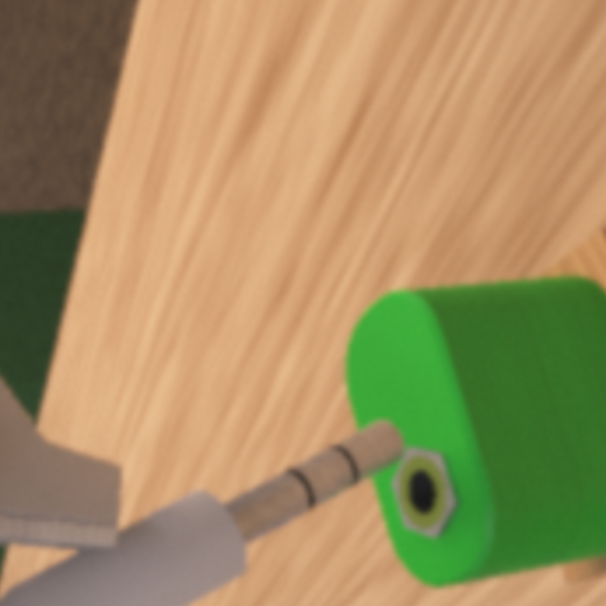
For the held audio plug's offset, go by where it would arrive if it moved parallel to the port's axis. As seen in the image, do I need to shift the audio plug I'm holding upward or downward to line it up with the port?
downward

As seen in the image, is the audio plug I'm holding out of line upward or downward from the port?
upward

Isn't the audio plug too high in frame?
Yes

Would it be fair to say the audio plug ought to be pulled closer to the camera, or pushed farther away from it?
pushed

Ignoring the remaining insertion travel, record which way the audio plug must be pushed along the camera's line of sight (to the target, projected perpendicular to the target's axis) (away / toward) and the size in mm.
Away, 6.3 mm

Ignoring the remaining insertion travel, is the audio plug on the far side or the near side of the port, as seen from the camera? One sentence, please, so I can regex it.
It is on the near side.

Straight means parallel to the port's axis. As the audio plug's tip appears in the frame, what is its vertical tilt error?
Tip tilted up
